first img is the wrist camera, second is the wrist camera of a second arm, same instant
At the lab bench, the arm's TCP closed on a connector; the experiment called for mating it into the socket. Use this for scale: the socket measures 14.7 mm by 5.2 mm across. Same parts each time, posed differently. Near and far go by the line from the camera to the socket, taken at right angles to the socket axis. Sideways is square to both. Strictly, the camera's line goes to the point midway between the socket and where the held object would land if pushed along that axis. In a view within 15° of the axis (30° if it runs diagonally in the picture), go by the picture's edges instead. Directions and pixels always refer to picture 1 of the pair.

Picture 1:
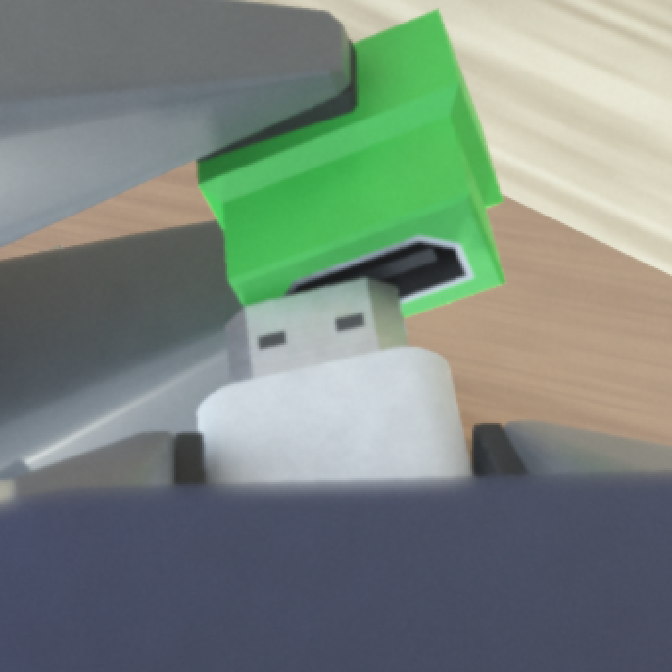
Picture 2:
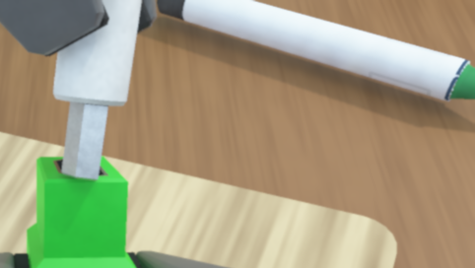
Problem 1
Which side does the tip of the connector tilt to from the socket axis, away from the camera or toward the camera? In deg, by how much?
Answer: 6° toward
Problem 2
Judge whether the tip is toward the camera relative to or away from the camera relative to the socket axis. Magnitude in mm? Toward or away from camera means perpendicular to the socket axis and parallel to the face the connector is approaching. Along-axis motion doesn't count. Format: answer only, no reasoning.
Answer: 1.1 mm away
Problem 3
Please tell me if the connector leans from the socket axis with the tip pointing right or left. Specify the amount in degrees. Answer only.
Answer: 0°
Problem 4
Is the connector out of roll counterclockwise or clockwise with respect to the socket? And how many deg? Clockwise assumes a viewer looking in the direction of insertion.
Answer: 9° clockwise

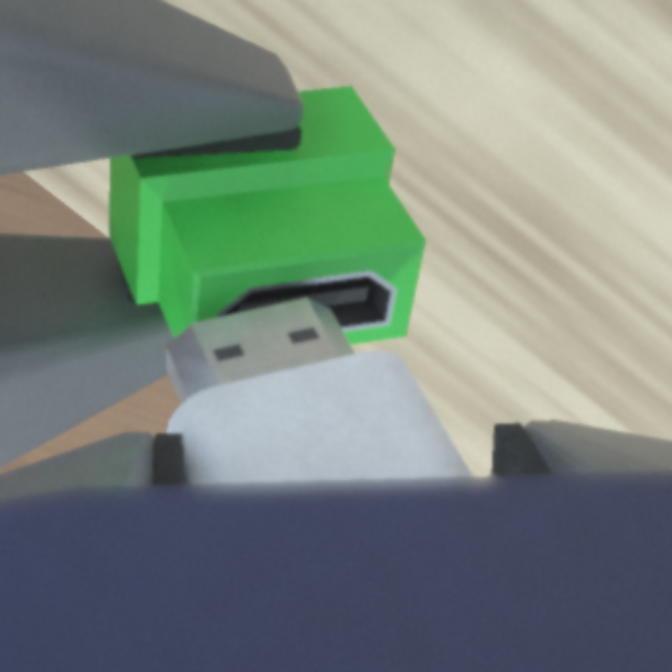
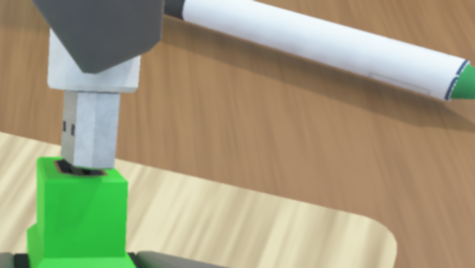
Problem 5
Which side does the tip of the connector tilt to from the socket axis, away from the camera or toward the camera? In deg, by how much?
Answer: 3° toward
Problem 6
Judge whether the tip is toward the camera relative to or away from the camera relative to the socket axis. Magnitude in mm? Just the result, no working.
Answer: 2.3 mm toward
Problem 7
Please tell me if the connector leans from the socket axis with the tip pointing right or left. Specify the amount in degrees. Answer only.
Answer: 0°
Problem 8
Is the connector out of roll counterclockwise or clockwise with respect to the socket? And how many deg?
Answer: 4° counterclockwise

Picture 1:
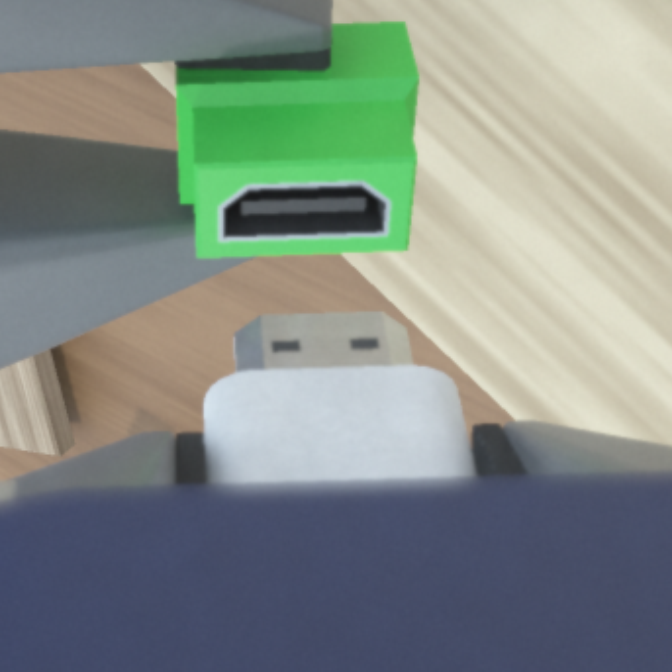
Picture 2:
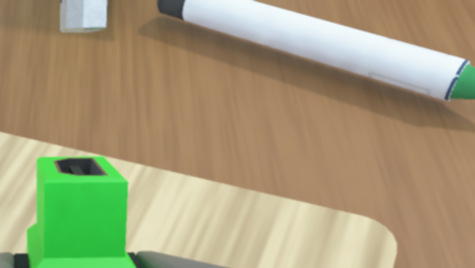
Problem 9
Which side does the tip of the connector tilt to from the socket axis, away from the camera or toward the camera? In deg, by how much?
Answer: 0°
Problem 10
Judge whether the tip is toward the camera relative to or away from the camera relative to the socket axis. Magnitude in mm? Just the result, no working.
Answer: 0.0 mm
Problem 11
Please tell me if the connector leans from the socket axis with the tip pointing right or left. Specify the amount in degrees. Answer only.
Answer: 0°
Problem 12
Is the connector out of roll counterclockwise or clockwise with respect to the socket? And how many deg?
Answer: 0°

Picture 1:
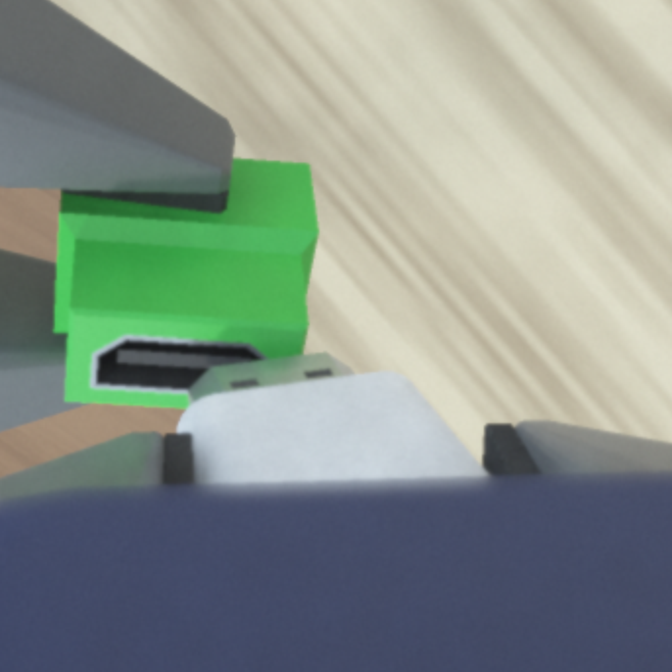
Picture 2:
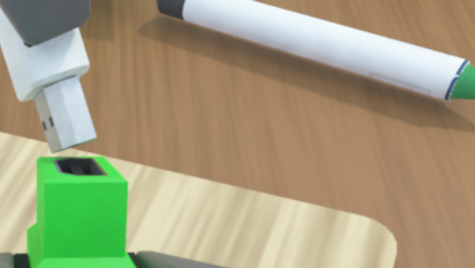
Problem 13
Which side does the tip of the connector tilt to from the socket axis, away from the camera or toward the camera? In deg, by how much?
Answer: 16° away
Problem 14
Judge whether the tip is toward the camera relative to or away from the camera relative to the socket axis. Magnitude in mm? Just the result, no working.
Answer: 0.9 mm away
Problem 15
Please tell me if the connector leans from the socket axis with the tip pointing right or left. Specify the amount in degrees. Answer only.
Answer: 11° left
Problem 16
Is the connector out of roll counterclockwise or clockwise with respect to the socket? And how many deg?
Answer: 7° counterclockwise

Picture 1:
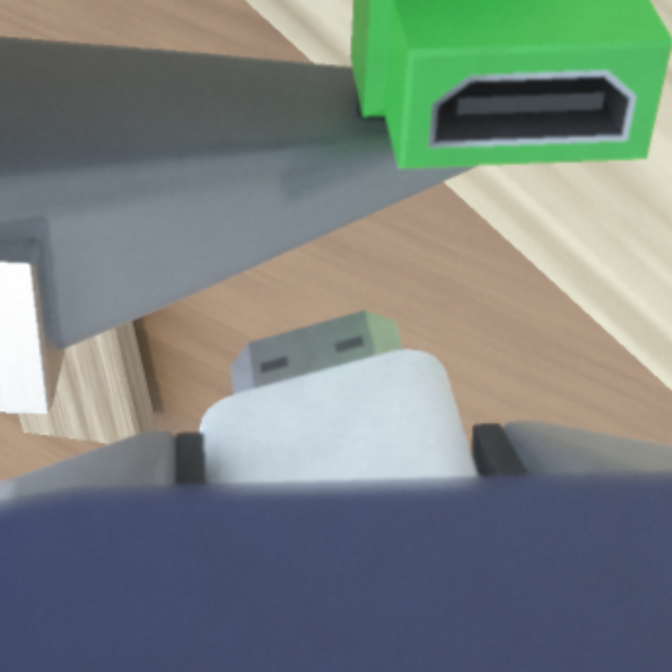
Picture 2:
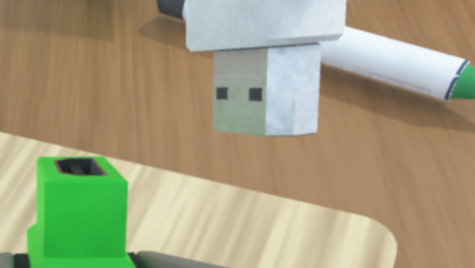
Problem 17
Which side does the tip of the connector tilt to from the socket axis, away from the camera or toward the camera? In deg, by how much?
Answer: 3° away
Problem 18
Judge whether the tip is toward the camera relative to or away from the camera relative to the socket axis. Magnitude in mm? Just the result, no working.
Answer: 12.2 mm away
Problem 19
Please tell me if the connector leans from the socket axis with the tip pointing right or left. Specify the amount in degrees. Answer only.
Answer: 2° left
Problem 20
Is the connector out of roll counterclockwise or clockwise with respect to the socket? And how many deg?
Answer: 16° counterclockwise
